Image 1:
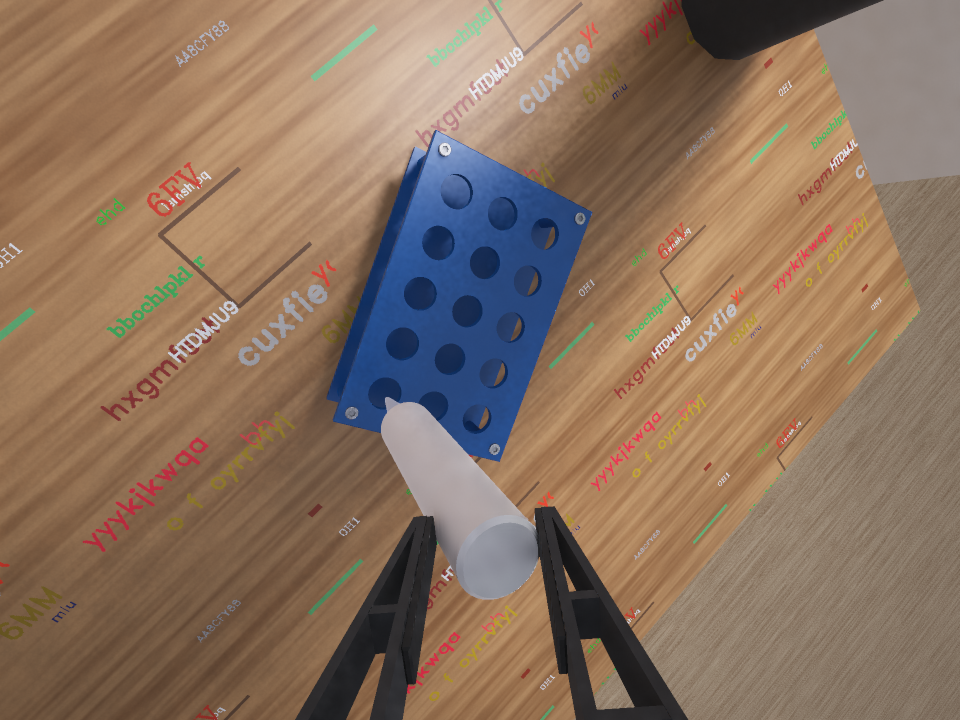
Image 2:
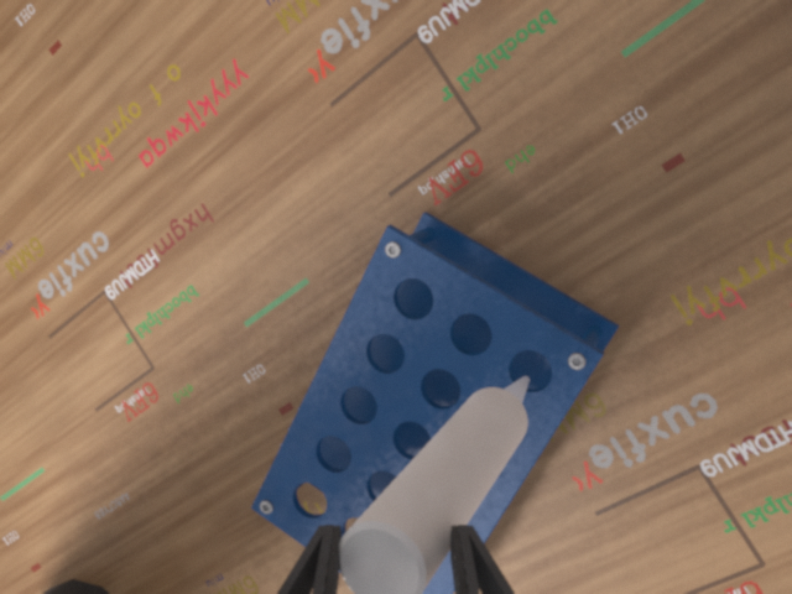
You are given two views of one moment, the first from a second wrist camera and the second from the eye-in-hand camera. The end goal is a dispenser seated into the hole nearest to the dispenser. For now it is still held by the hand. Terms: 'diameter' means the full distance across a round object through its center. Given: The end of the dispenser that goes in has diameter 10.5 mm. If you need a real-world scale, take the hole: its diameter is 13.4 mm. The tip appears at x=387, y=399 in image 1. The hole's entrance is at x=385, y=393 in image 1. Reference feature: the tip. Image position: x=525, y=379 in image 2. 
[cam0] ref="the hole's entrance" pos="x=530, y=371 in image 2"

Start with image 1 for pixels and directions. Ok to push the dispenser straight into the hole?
Yes. It's lined up and straight, so push it straight in.

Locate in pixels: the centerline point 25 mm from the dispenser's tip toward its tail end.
x=401, y=418

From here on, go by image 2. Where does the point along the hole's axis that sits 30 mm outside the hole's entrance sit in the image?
x=505, y=403

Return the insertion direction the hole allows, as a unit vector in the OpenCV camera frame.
[0.37, -0.21, 0.91]

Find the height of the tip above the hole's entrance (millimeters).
8.2 mm

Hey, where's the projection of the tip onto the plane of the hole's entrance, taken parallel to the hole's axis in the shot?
x=532, y=371

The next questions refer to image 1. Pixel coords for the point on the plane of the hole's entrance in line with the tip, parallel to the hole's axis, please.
x=383, y=394
